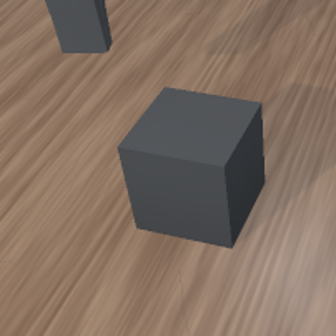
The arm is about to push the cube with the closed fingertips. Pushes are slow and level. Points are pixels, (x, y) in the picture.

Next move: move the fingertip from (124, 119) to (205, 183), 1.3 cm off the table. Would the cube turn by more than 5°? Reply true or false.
true
